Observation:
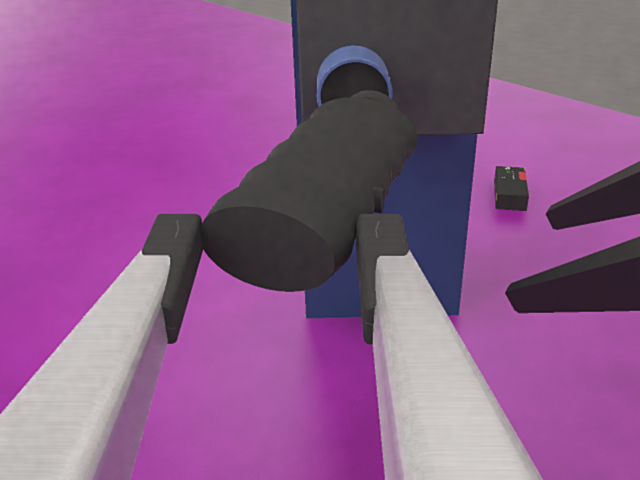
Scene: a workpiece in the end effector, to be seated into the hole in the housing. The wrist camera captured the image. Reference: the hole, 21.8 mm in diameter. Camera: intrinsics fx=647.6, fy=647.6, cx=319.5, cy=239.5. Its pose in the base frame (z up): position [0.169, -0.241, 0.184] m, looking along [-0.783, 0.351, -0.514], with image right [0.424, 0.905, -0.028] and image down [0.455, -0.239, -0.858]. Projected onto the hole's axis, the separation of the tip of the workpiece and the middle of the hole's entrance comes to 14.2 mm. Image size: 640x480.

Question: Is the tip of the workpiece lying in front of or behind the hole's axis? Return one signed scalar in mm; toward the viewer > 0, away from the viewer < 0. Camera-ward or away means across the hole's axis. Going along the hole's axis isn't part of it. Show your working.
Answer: Leading end at (372, 120), hole at (354, 96)
Gap along the axis ≈ 14.2 mm
Pushed straight in, it lands at (369, 104)
Its miss has a component of 11.0 px away from the viewer
Scale that way ≈ 3.02 px/mm
Offset = 11.0 / 3.02 = 3.6 mm
Answer: -3.6
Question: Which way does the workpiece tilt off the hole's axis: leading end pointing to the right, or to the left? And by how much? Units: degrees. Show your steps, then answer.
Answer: Leading end at (372, 120)
50 mm back along its center line: (314, 190)
If it were straight, that would be at (386, 195)
The difference has a component of 70.5 px to the left
At about 4.21 px/mm, that's 70.5 / 4.21 = 16.7 mm
Its tail end leans asin(16.7 / 50) = 20° that way, so its leading end points to the right
Answer: right, 20°
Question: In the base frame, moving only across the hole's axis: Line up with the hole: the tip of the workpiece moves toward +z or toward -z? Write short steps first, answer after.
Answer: Move to the right ≈ -4.2 mm, along [0.42, 0.89, 0.16]
Move away from the viewer ≈ -3.7 mm, along [0.07, 0.14, -0.99]
z: -4.2 × 0.16 + -3.7 × -0.99 = 3.0 mm
Answer: +z
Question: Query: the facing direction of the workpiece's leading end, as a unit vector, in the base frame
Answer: [-0.70, 0.71, -0.01]
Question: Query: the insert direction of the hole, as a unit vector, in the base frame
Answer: [-0.90, 0.43, 0.00]
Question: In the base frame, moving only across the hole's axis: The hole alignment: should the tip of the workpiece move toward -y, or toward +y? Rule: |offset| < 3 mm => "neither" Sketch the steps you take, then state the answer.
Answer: Move to the right ≈ -4.2 mm, along [0.42, 0.89, 0.16]
Move away from the viewer ≈ -3.7 mm, along [0.07, 0.14, -0.99]
y: -4.2 × 0.89 + -3.7 × 0.14 = -4.3 mm
Answer: -y
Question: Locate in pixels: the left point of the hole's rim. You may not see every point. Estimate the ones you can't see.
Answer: (321, 102)
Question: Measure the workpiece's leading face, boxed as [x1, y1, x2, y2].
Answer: [343, 90, 401, 148]
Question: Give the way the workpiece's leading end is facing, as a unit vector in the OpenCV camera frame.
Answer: [0.34, -0.48, 0.80]
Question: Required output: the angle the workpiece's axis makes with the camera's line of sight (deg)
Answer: 25°
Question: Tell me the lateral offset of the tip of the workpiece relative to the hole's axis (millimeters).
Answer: 5.6 mm
